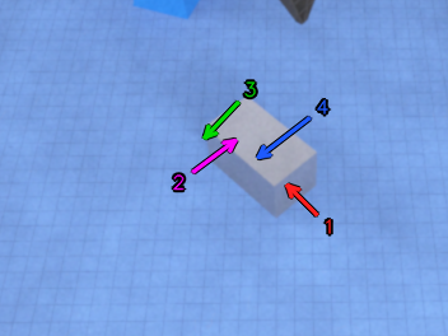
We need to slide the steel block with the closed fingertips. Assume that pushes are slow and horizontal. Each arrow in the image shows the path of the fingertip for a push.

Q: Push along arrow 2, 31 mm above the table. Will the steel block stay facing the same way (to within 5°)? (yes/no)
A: no
